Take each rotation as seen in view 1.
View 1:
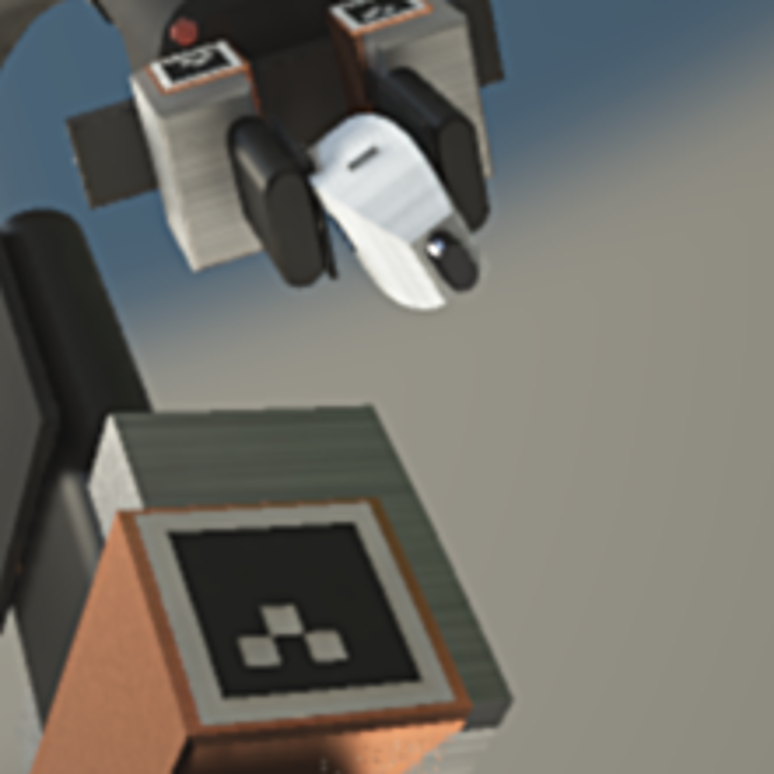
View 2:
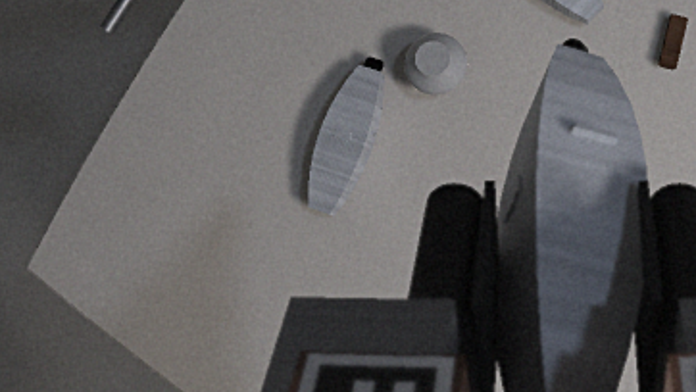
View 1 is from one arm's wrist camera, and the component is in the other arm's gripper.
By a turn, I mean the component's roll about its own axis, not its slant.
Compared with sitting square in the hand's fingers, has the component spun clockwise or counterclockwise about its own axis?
counterclockwise
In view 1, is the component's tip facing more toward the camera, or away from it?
toward
